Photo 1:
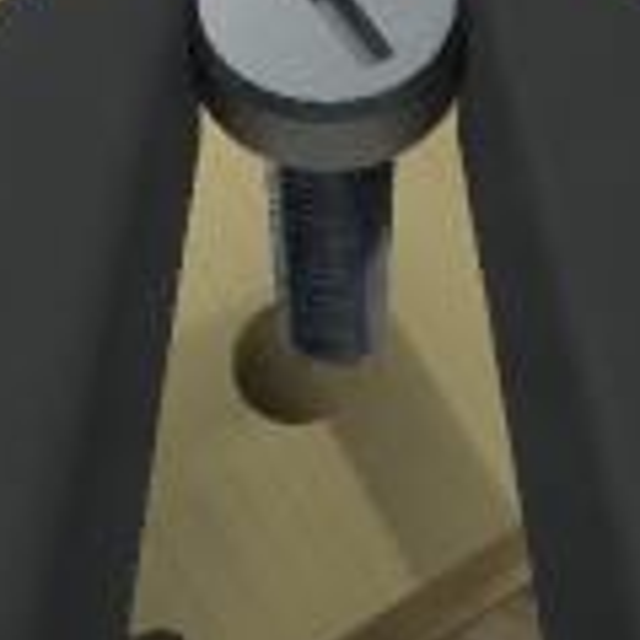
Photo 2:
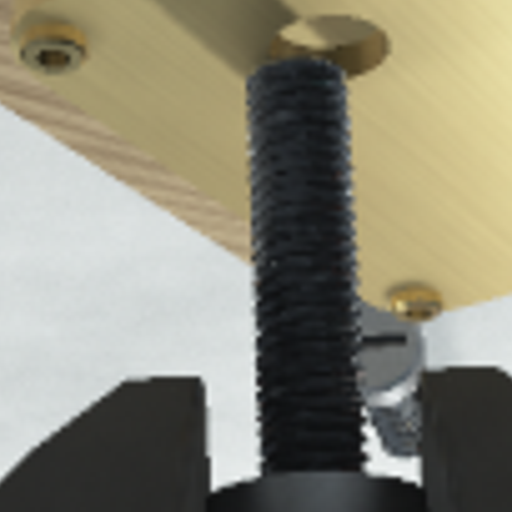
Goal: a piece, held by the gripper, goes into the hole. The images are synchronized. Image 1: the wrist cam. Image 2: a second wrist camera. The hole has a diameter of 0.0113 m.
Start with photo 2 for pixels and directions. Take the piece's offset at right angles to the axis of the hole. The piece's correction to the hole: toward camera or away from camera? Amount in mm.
Toward camera, 4 mm.
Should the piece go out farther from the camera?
No
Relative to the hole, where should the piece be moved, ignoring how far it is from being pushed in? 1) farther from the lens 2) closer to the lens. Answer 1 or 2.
2
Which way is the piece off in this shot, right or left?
It's off to the left.
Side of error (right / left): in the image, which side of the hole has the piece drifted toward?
Left
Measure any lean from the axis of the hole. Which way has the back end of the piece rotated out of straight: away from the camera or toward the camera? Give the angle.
Away from the camera, 5°
